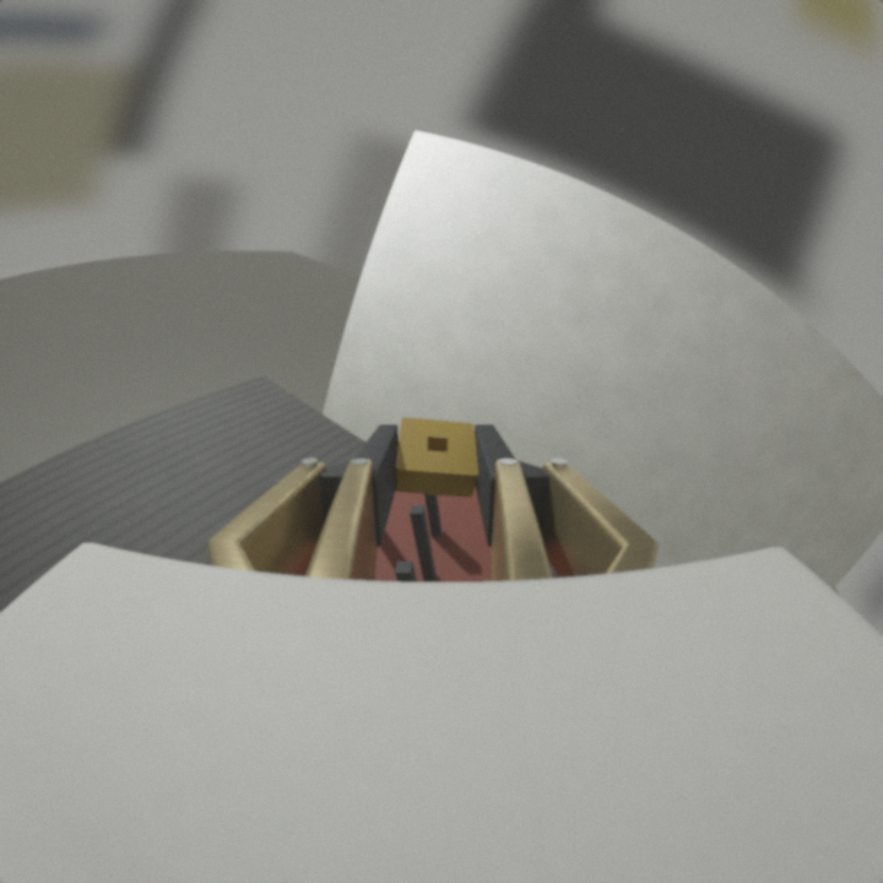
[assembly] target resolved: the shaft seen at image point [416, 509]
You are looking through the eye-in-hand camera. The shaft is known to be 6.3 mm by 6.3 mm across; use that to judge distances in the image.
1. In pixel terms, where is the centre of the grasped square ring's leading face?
[434, 467]
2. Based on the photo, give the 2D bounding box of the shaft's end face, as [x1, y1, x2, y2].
[409, 504, 424, 513]
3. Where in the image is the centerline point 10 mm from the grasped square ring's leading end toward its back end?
[436, 449]
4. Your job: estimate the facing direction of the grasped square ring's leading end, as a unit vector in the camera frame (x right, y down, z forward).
[-0.12, 0.74, 0.66]
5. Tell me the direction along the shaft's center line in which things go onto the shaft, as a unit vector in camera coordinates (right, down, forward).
[0.10, 0.87, 0.48]
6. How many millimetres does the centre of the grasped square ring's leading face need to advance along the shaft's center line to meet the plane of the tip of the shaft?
29.0 mm
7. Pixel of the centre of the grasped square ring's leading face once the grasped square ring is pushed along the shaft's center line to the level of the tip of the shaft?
[441, 520]
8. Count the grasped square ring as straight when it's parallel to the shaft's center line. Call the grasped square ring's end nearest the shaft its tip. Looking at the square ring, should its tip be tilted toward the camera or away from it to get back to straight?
toward
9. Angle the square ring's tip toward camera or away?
toward
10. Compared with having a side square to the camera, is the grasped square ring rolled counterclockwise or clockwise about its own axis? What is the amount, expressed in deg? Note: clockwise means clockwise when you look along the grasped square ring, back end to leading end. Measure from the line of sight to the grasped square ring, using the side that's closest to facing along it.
counterclockwise, 6°
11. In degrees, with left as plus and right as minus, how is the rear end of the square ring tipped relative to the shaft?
-11°
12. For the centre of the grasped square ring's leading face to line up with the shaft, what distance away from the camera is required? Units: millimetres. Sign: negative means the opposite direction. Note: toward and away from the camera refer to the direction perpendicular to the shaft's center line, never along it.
11.1
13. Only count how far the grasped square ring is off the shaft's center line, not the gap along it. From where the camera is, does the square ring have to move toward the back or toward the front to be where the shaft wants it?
back
